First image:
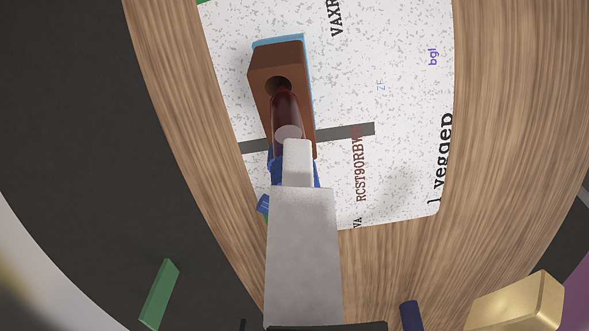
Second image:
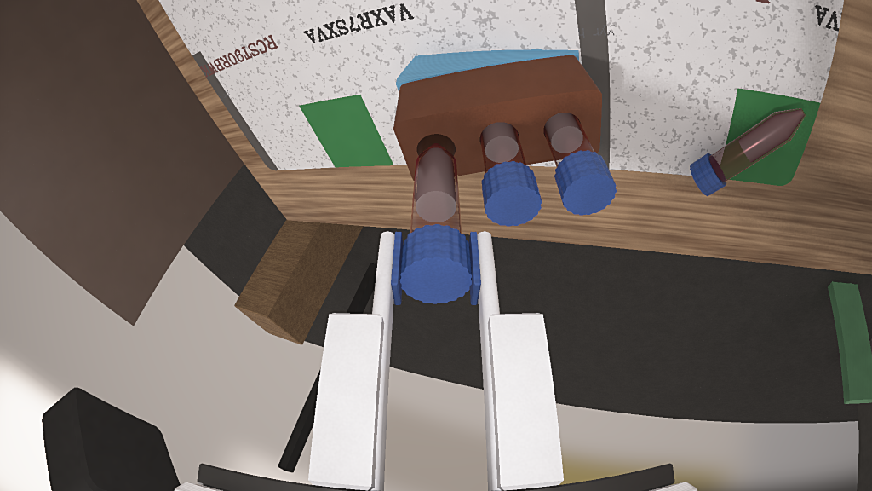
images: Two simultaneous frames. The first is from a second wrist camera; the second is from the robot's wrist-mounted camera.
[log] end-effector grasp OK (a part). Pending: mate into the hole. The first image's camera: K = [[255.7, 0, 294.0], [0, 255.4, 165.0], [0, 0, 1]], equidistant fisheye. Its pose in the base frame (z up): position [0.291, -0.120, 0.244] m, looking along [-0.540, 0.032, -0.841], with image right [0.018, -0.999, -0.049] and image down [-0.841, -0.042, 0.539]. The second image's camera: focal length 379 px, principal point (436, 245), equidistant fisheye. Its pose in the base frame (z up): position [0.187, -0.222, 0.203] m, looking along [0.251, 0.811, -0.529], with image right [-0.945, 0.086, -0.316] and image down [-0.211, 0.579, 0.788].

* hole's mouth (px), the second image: (436, 149)
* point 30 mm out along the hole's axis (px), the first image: (275, 114)
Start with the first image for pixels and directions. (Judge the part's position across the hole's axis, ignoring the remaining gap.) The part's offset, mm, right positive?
3 mm
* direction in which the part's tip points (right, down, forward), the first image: [-0.11, -0.78, 0.61]
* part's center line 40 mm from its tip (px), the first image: (287, 126)
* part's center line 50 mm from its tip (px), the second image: (436, 212)
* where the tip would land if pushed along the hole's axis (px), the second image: (436, 145)
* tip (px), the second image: (436, 147)
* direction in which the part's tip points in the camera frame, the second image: [0.00, -0.71, 0.71]
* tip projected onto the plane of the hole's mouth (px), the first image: (281, 87)
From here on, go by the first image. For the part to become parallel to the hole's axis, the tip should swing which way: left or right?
right
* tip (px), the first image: (281, 88)
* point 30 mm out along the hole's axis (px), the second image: (436, 190)
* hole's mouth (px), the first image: (278, 87)
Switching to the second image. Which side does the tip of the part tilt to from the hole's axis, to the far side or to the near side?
far side
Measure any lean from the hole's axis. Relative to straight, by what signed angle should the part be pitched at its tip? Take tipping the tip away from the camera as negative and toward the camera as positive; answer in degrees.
+7°
